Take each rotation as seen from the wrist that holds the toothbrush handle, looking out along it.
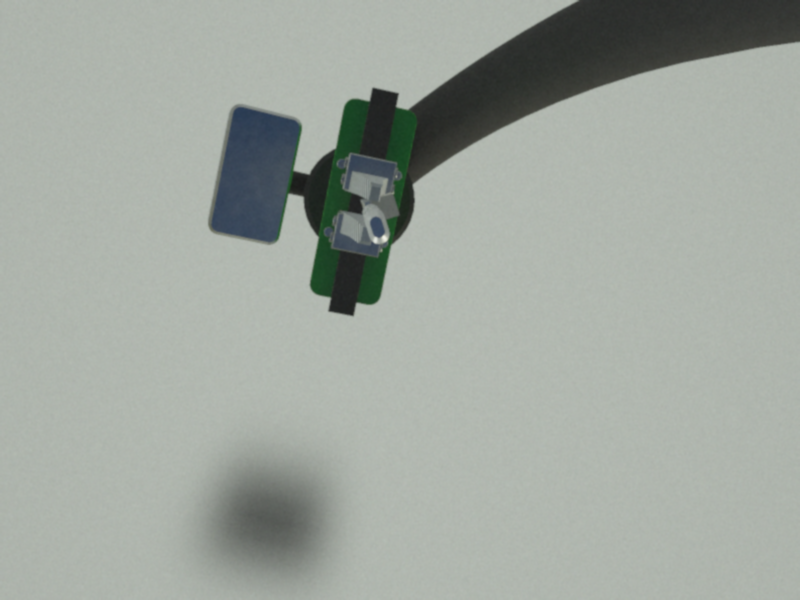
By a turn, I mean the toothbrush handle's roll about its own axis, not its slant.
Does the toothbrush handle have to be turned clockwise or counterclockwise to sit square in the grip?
counterclockwise
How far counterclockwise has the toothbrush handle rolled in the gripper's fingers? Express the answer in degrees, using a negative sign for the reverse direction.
-29
